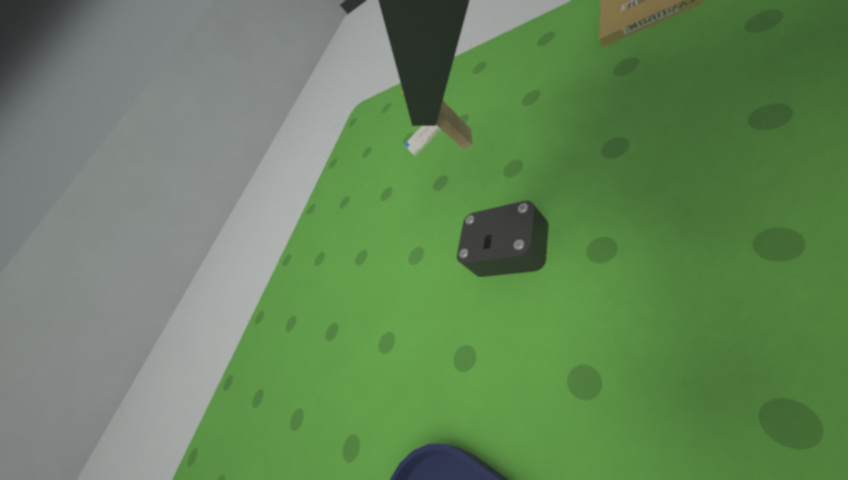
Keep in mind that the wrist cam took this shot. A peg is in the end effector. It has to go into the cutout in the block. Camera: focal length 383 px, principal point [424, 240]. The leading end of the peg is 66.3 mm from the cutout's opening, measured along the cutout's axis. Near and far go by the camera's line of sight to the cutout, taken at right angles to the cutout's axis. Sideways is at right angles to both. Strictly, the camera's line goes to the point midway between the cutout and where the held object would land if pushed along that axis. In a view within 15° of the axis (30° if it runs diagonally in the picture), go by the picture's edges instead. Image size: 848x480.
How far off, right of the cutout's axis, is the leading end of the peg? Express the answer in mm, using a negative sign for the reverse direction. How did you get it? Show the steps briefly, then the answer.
Leading end at [467, 139], cutout at [487, 241]
Gap along the axis ≈ 66.3 mm
Pushed straight in, it lands at [544, 229]
Its miss has a component of 49.2 px right
Scale that way ≈ 2.05 px/mm
Offset = 49.2 / 2.05 = 24.0 mm
=> 24.0

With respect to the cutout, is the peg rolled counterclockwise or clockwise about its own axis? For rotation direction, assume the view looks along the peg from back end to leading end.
Counterclockwise

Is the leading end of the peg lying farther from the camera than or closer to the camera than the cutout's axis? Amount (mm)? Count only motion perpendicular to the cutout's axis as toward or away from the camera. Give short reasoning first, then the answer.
Leading end at [467, 139], cutout at [487, 241]
Gap along the axis ≈ 66.3 mm
Pushed straight in, it lands at [544, 229]
Its miss has a component of 29.6 px closer to the camera
Scale that way ≈ 1.53 px/mm
Offset = 29.6 / 1.53 = 19.3 mm
=> 19.3 mm closer

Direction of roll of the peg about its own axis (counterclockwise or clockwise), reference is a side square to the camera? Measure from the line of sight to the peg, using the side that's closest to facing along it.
Clockwise

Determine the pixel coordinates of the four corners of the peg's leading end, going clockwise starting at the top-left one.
[462, 133], [471, 128], [472, 145], [463, 150]

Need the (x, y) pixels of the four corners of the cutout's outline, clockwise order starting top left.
[485, 235], [492, 234], [490, 248], [482, 249]

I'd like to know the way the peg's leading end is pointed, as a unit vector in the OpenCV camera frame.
[0.64, 0.37, 0.67]

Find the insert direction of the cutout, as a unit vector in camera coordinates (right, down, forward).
[0.62, 0.48, 0.62]

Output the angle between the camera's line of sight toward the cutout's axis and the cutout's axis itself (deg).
44
